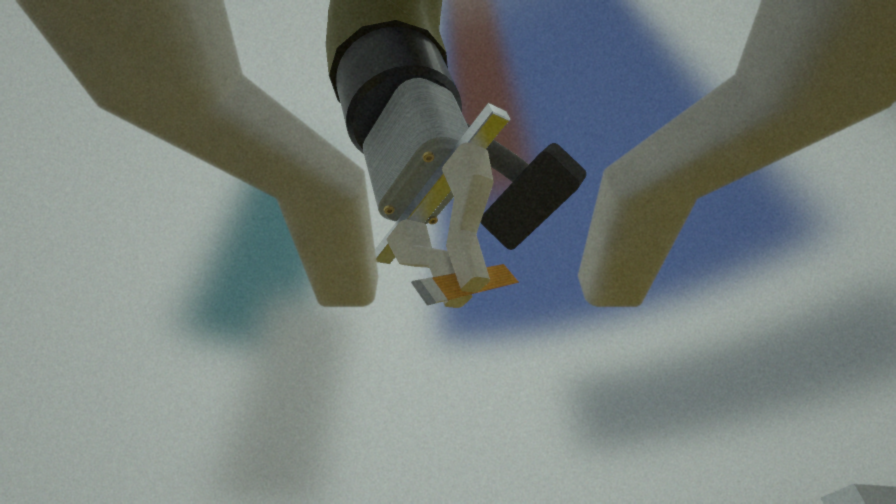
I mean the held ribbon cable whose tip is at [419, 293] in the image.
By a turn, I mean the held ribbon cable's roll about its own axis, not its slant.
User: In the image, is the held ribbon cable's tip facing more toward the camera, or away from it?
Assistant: toward
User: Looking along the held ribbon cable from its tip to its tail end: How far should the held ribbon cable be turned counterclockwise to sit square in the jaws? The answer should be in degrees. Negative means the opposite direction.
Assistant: -7
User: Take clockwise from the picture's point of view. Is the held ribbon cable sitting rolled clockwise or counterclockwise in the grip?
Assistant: counterclockwise
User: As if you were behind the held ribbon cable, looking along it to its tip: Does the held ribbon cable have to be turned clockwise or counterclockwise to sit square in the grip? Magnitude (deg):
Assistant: counterclockwise, 7 deg
